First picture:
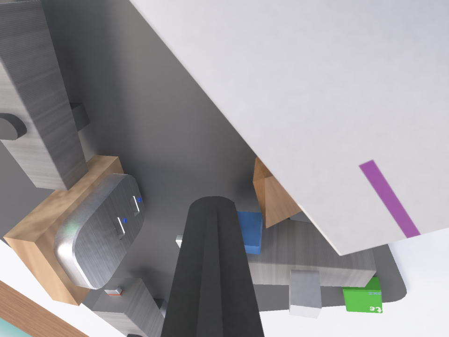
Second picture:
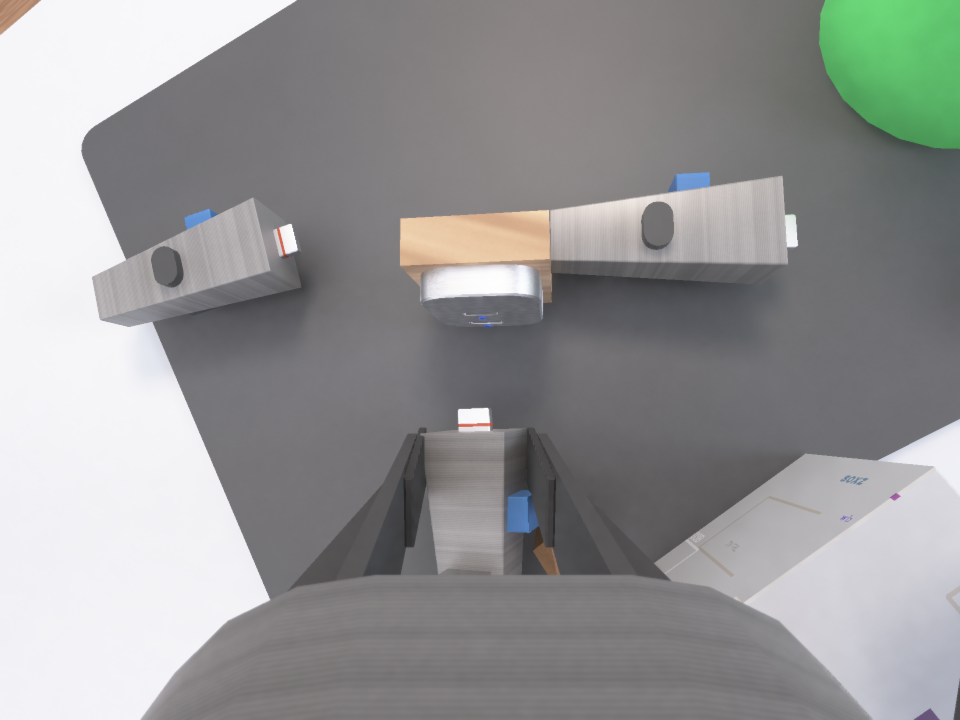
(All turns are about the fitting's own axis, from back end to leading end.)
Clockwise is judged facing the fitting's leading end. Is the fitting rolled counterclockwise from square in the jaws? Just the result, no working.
no

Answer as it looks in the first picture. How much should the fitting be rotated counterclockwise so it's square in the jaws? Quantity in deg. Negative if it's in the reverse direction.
-23

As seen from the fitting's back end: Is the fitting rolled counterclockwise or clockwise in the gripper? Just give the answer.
counterclockwise

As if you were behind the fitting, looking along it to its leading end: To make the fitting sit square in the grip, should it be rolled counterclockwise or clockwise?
clockwise
